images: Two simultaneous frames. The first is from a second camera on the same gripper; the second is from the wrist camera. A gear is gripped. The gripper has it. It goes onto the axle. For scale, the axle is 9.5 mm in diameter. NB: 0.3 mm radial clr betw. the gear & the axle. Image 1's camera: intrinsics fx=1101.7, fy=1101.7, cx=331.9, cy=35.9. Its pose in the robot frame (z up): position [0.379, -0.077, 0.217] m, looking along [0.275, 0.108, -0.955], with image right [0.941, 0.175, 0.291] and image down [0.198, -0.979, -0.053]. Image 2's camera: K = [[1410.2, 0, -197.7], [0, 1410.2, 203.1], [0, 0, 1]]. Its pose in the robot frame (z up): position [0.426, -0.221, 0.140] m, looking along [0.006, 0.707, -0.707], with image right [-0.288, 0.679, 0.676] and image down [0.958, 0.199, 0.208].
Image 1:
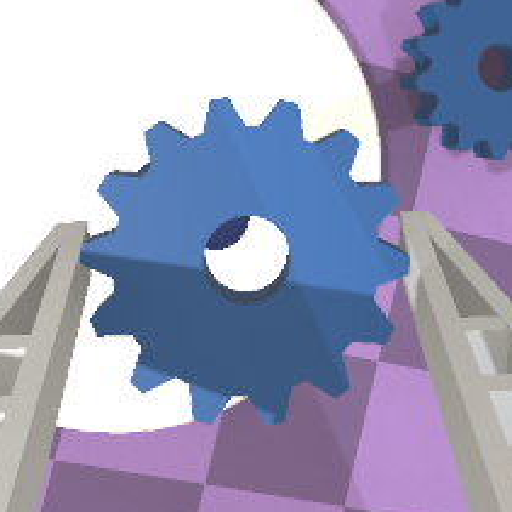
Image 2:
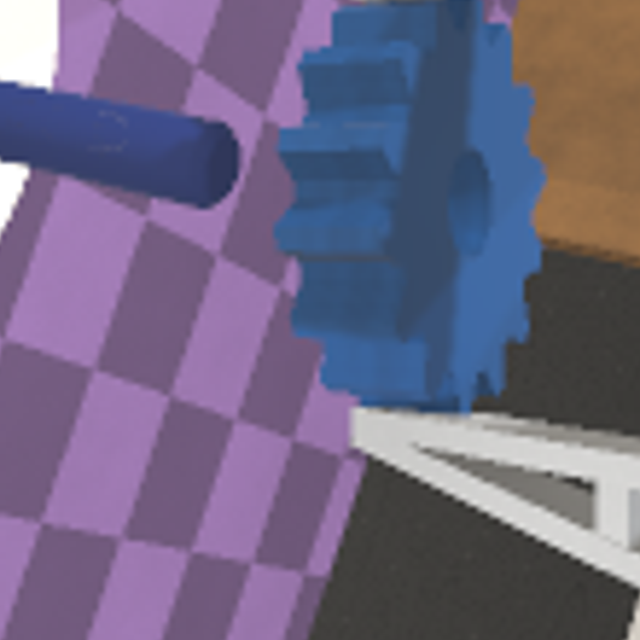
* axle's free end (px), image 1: (218, 217)
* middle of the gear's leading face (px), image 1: (246, 249)
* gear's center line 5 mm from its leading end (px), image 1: (246, 255)
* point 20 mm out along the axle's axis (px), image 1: (249, 234)
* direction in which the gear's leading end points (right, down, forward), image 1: [-0.09, 0.06, 0.99]
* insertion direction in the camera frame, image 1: [-0.29, 0.05, 0.96]
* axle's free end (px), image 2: (223, 168)
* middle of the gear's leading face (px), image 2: (370, 203)
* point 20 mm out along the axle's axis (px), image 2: (412, 208)
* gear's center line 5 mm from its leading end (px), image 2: (423, 203)
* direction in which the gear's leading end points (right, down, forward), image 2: [-0.70, 0.00, 0.71]
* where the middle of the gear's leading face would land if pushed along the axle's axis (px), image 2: (212, 169)
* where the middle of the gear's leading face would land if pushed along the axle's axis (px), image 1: (219, 233)
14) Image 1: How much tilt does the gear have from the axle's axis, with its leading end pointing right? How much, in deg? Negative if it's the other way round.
12
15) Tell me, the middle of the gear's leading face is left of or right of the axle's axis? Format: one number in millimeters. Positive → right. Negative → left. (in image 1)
0.2
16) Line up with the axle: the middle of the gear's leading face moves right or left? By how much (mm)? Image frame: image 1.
left, 0.2 mm
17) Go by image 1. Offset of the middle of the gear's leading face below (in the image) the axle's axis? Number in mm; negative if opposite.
2.3
